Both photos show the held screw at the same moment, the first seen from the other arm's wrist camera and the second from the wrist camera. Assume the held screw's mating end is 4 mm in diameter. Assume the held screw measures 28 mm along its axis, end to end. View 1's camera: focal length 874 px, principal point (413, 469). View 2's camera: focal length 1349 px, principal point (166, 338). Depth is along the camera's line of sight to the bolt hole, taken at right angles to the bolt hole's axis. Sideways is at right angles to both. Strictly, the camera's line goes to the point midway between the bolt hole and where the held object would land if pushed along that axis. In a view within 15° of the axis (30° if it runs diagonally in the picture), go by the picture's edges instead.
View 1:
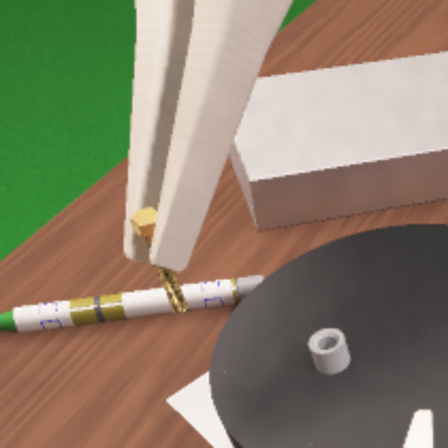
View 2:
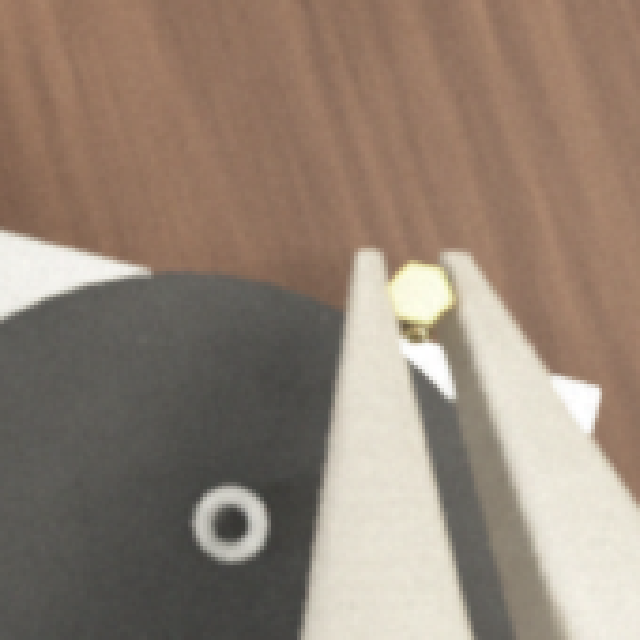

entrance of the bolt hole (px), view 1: (326, 340)
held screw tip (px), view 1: (180, 308)
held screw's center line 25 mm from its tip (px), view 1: (149, 225)
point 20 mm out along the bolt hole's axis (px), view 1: (307, 283)
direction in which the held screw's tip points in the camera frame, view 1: [0.08, 0.62, 0.78]
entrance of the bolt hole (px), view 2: (230, 523)
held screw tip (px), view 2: (415, 331)
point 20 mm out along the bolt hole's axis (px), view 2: (222, 517)
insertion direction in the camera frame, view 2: [0.09, 0.17, 0.98]
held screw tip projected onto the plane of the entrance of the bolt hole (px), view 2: (402, 359)
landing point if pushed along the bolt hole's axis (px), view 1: (209, 369)

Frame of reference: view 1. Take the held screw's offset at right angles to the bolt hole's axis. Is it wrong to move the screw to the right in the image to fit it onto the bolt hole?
No

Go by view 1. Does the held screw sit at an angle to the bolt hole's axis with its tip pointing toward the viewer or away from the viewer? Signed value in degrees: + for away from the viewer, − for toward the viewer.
+2.2

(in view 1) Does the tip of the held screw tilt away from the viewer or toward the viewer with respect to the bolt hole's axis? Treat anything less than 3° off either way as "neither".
neither

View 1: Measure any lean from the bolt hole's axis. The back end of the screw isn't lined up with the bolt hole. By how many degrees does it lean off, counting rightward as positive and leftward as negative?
+4.0°

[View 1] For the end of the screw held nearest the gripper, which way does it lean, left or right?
right
